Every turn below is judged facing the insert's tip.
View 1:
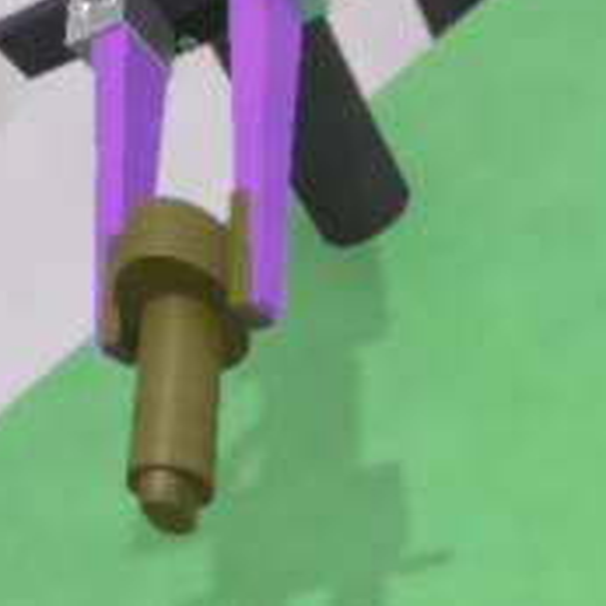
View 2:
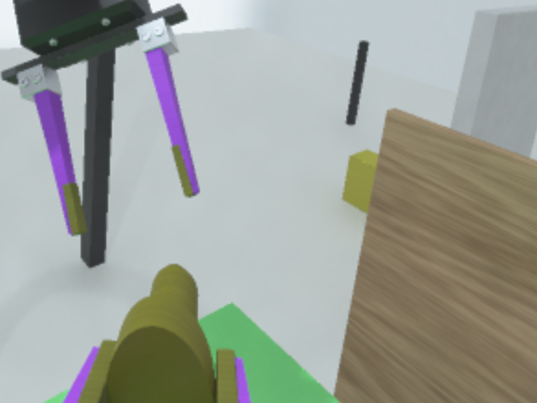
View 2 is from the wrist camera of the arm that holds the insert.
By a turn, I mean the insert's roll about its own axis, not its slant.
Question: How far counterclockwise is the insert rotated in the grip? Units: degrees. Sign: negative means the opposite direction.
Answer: -14
